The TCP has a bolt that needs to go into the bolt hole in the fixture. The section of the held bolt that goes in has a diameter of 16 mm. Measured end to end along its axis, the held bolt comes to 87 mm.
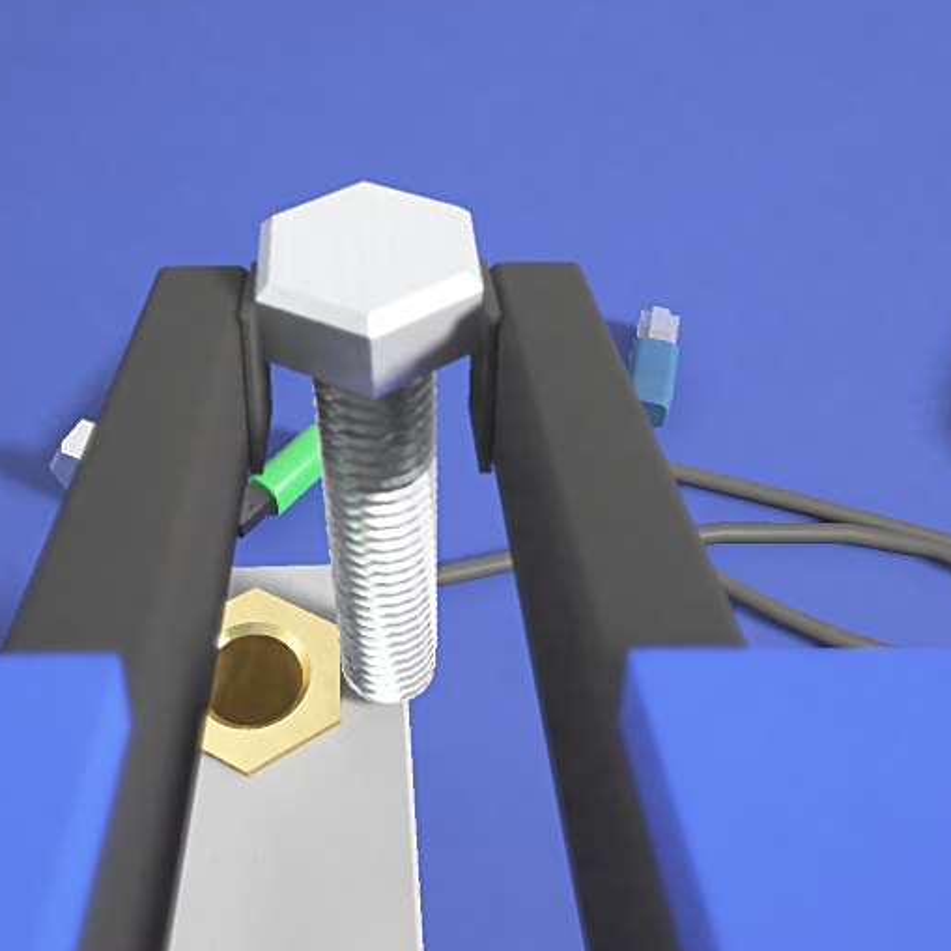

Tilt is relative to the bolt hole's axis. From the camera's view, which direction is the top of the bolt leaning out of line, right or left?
Left
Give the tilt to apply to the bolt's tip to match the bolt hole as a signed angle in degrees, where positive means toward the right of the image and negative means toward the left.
-2°
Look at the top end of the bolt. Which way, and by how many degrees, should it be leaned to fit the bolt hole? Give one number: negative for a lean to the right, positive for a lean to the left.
-2°
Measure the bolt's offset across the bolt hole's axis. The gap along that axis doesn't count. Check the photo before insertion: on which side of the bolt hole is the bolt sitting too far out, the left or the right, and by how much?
The right, 23 mm
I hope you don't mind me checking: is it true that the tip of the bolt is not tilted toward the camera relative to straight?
No
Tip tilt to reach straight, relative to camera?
2° away from the camera.
